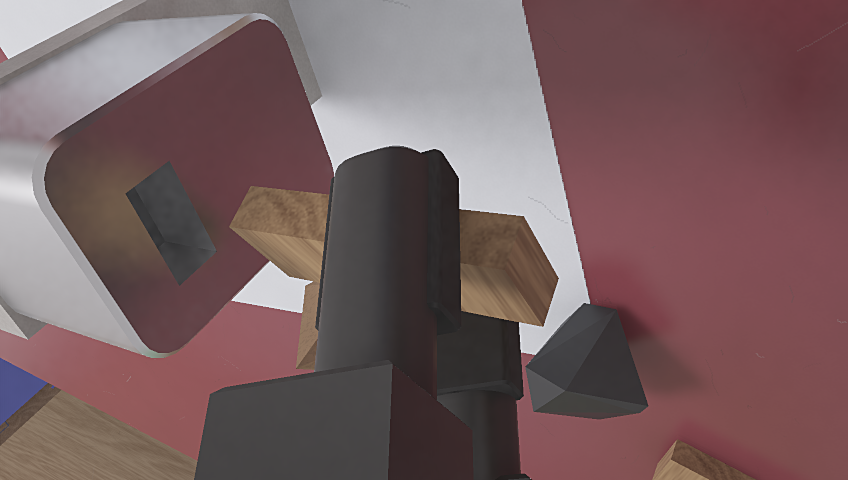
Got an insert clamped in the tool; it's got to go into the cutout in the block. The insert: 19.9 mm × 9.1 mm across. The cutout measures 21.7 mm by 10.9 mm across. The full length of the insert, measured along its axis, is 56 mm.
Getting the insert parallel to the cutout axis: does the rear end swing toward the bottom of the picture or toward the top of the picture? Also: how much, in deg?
0°
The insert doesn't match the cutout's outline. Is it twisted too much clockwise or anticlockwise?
anticlockwise
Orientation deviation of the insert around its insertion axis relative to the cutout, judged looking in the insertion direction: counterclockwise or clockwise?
counterclockwise
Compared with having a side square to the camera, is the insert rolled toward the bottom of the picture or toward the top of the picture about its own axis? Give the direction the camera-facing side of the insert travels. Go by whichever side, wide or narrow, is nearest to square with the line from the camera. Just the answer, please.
up
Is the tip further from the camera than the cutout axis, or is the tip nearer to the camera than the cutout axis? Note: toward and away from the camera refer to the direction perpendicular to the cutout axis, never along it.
further
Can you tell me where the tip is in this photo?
[270, 233]
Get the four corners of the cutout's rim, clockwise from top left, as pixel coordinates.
[125, 193], [169, 160], [217, 251], [179, 286]
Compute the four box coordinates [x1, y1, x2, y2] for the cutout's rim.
[125, 160, 217, 286]
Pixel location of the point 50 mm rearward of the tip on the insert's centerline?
[499, 269]
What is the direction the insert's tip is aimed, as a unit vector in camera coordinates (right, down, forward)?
[-0.84, -0.12, 0.52]
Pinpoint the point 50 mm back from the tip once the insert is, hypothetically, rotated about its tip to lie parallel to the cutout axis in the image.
[498, 270]
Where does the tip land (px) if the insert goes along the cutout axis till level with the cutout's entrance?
[228, 226]
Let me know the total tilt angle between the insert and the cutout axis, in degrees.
0°
